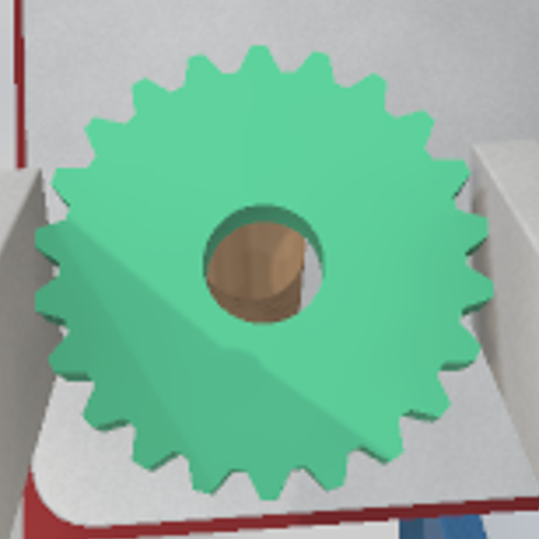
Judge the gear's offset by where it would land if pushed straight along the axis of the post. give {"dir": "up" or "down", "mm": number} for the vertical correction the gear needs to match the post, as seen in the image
{"dir": "up", "mm": 4.2}
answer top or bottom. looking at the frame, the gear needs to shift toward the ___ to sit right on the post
top
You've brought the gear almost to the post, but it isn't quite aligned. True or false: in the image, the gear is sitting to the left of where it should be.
False
